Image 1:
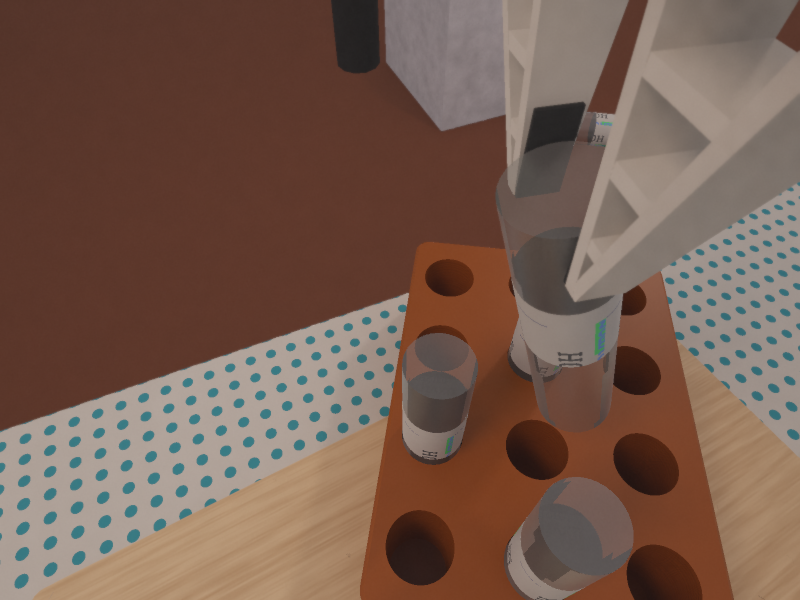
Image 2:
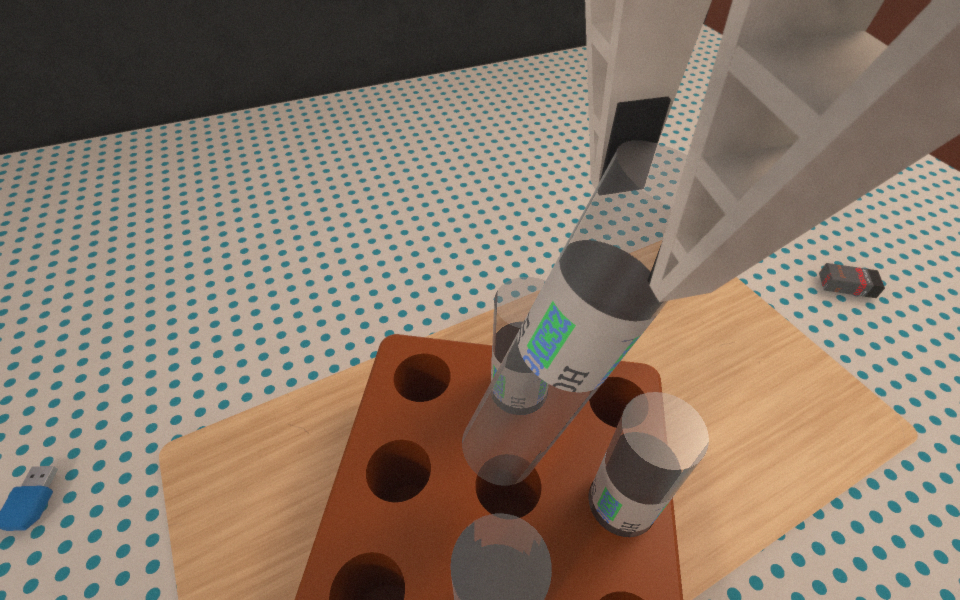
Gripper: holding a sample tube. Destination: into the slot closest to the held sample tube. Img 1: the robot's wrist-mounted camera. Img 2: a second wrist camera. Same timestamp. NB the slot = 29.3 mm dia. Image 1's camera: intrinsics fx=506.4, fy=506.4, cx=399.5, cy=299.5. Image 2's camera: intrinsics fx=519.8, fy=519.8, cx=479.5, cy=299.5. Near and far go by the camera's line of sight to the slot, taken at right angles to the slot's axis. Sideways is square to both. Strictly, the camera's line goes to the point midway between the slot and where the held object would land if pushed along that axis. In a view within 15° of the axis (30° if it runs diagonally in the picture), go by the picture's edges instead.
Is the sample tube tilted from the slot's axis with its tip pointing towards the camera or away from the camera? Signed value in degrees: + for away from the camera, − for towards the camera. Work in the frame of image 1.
+12.6

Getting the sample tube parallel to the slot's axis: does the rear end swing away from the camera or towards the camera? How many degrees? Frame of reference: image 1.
Away, 12.6 deg

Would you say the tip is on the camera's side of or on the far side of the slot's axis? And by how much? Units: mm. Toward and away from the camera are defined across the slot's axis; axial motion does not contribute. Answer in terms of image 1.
Far side, 6.8 mm

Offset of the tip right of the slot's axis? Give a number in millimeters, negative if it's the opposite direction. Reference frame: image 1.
+2.6

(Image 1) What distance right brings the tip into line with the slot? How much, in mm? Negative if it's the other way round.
-2.6
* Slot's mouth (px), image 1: [536, 448]
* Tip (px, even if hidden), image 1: [573, 398]
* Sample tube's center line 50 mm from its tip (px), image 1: [570, 341]
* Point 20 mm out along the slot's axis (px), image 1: [546, 431]
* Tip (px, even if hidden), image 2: [498, 449]
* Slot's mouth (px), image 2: [508, 485]
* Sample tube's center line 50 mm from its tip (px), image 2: [549, 372]
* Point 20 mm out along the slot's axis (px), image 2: [510, 466]
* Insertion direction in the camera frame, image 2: [-0.01, 0.66, 0.75]
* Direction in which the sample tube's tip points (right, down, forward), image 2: [-0.29, 0.67, 0.68]
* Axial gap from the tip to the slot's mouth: 44.4 mm
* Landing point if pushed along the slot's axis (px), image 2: [494, 494]
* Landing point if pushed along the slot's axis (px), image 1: [548, 440]
